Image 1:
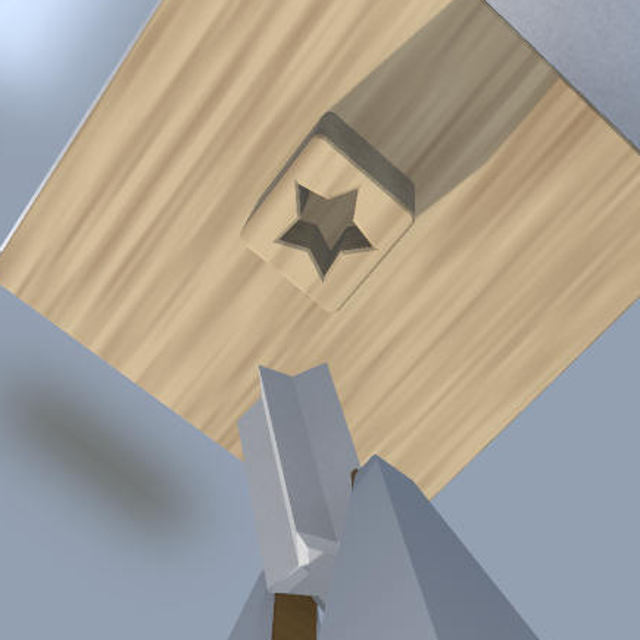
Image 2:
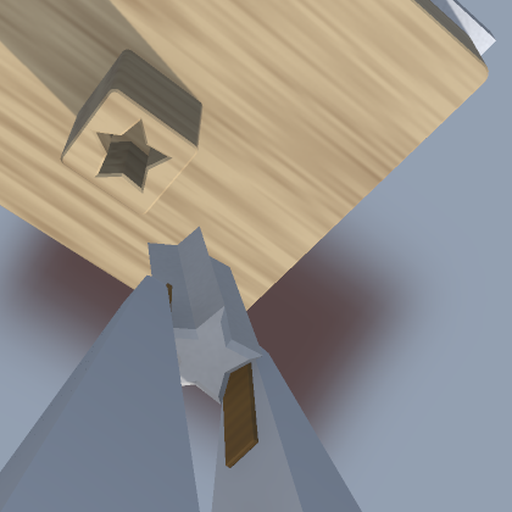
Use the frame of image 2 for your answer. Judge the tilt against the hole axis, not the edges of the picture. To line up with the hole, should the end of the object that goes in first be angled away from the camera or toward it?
toward

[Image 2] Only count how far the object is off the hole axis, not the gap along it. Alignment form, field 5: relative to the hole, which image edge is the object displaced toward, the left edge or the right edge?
Right edge

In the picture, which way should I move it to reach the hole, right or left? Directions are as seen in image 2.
left

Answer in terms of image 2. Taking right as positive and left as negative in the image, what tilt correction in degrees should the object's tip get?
5°

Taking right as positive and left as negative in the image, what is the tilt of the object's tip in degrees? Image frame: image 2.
-5°

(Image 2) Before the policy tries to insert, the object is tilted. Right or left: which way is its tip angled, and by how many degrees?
Left, 5 degrees
